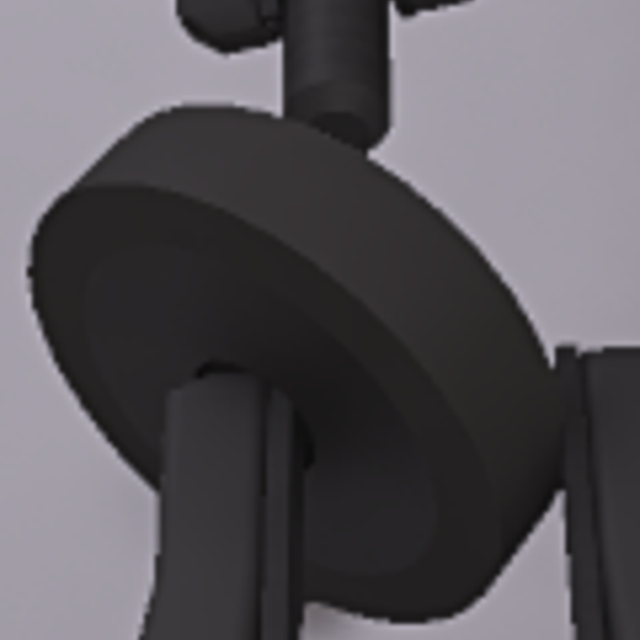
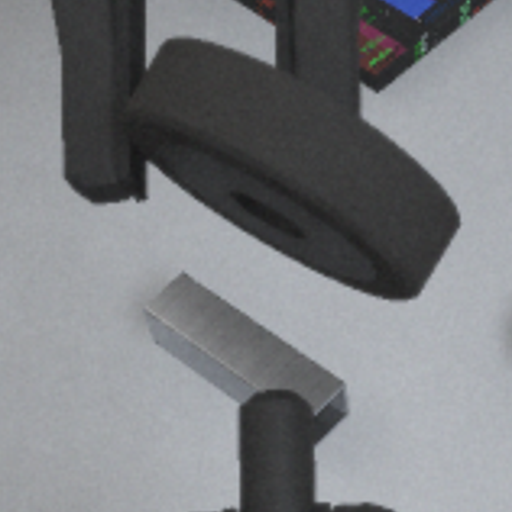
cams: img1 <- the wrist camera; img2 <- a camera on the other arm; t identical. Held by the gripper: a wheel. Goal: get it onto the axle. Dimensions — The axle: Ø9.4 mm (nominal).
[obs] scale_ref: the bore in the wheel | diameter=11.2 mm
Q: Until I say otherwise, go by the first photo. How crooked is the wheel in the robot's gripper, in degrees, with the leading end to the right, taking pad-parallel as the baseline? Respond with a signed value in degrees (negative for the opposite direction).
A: 34
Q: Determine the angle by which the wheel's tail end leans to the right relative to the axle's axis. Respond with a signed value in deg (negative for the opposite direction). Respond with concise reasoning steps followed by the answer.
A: Leading end at (331, 331)
10 mm back along its center line: (255, 416)
If it were straight, that would be at (331, 435)
The difference has a component of 75.9 px to the left
At about 13.49 px/mm, that's 75.9 / 13.49 = 5.6 mm
Its tail end leans asin(5.6 / 10) = 34° that way, so its leading end points to the right
Final answer: -34
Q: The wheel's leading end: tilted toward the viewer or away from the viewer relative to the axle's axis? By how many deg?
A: 0°
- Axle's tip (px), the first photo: (336, 135)
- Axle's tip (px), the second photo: (275, 395)
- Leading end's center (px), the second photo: (267, 215)
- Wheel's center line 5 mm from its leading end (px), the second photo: (287, 180)
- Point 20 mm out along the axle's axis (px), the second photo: (270, 243)
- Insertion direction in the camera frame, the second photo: [0.02, 0.99, -0.14]
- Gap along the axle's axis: 22.9 mm
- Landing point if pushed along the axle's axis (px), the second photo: (272, 391)
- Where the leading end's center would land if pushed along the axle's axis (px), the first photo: (332, 119)
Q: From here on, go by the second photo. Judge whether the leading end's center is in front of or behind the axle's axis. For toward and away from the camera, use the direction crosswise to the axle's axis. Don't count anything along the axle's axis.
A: In front
